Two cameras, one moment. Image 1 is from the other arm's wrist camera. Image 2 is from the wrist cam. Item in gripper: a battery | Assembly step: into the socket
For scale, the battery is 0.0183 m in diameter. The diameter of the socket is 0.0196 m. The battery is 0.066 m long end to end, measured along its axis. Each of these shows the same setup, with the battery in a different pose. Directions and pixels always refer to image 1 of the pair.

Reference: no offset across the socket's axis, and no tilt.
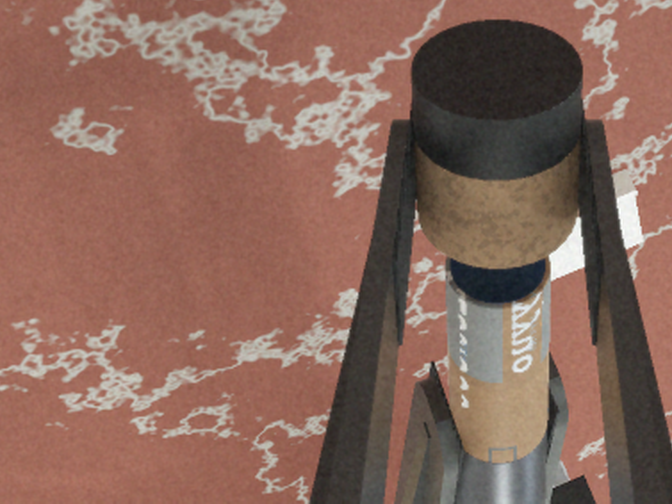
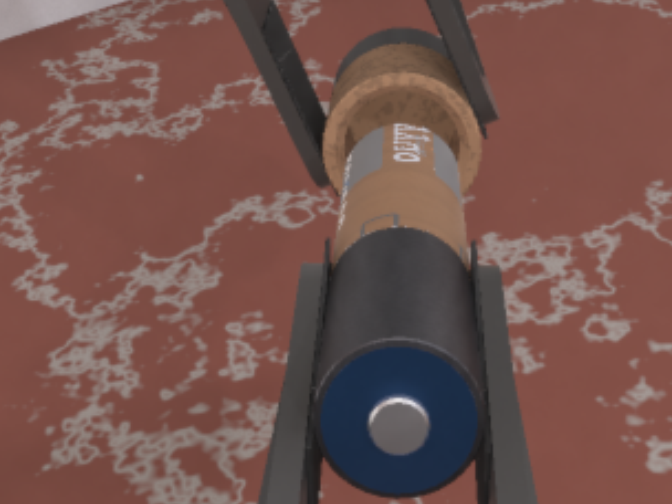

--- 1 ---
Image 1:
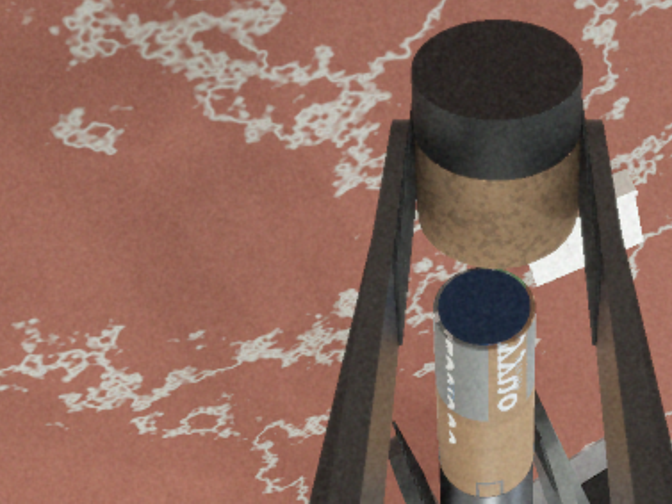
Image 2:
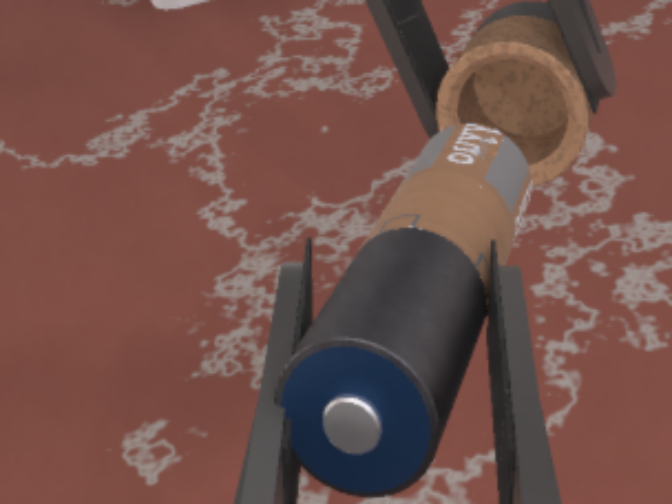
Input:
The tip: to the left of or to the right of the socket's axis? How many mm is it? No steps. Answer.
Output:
Left, 2.5 mm
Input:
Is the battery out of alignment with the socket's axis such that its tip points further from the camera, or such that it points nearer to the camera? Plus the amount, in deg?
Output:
0°
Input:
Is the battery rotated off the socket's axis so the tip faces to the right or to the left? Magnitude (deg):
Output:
0°
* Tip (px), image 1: (484, 305)
